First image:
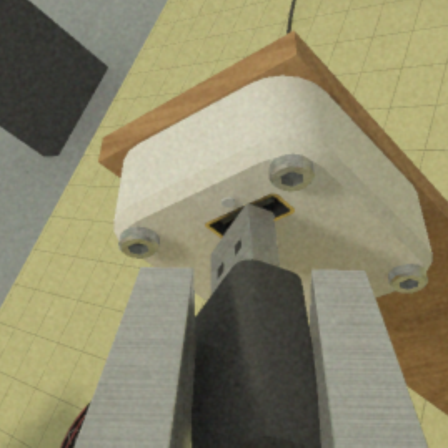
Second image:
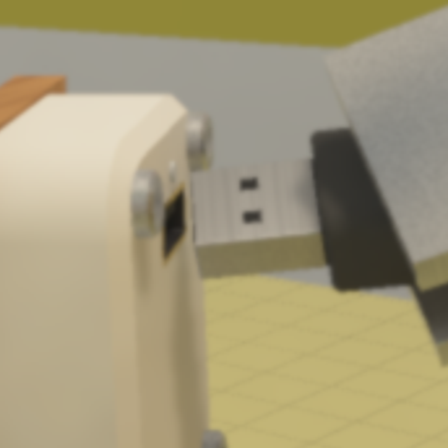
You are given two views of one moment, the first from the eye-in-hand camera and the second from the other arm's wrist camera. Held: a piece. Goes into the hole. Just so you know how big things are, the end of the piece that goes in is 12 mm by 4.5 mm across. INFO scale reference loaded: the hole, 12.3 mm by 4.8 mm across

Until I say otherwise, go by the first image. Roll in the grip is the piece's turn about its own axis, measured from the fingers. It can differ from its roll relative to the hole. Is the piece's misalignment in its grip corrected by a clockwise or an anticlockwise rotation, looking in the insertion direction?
Anticlockwise
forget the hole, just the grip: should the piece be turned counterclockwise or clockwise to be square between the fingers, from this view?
counterclockwise
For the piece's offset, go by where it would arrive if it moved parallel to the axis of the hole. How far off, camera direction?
1 mm too far from the camera.
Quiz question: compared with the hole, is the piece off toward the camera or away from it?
Away from it
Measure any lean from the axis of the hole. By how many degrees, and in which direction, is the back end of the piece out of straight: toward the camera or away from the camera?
9.5°, toward the camera
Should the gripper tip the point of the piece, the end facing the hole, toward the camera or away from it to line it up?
Toward the camera
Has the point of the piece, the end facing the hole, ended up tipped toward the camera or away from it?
Away from it
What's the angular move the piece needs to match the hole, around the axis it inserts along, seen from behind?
24.9 degrees clockwise
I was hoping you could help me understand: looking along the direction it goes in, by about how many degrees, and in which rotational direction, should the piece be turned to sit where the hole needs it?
24.9° clockwise
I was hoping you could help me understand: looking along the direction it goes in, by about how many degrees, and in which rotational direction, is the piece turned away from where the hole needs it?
24.9° counterclockwise
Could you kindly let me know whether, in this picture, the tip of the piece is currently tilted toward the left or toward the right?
The tip is tilted toward the left.
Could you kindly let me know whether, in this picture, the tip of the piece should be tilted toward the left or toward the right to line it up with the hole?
The tip should be tilted toward the right.
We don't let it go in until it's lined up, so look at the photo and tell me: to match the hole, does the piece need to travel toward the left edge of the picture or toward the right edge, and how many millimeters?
Toward the right edge, 1 mm
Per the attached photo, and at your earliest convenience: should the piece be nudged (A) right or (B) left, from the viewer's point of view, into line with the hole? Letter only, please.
A
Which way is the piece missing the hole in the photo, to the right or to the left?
It's missing it to the left.
